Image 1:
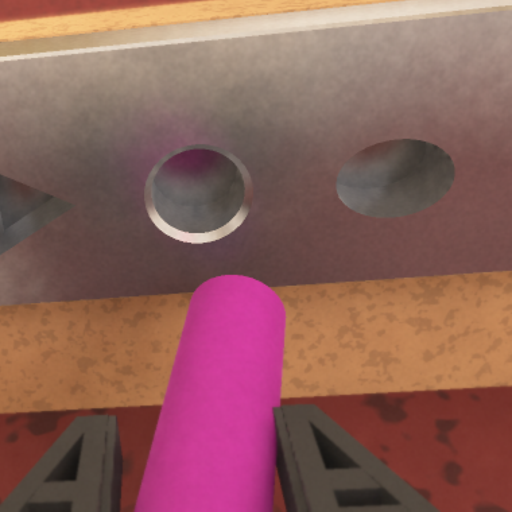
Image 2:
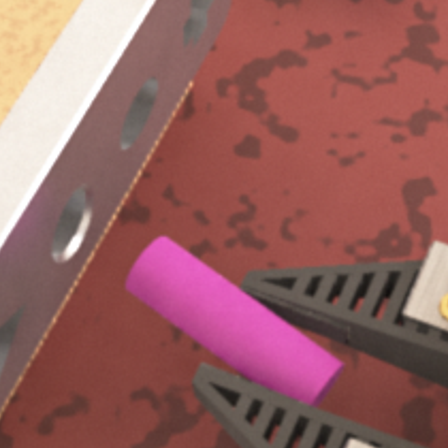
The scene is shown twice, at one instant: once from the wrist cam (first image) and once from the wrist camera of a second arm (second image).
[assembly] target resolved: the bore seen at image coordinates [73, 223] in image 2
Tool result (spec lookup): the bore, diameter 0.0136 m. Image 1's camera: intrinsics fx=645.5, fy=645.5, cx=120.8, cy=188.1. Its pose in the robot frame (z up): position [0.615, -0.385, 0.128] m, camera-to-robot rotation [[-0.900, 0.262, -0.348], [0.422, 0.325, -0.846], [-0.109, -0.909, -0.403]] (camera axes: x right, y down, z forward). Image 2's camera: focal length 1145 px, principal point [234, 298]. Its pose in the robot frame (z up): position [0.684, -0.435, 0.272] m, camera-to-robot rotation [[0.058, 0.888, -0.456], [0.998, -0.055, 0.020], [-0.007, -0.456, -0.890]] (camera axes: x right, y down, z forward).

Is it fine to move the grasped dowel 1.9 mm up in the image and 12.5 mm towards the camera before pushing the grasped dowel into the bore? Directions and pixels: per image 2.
No. Tilt the grasped dowel's back end 14 degrees up in the image, pivoting on its tip. Then make that move, and slide it straight in.
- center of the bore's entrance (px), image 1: [198, 195]
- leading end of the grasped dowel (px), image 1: [236, 313]
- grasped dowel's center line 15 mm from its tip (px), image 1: [222, 397]
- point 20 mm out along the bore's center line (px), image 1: [209, 267]
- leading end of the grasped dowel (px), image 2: [146, 263]
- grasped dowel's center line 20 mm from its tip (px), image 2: [227, 322]
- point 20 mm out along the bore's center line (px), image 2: [169, 261]
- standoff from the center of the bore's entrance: 12.5 mm
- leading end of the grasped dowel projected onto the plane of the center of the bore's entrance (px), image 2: [90, 240]
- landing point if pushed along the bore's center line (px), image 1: [226, 265]
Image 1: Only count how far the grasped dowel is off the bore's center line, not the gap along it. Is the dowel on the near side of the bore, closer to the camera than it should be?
No
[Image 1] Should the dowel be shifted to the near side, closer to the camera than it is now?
Yes
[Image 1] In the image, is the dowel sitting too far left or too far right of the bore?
Right
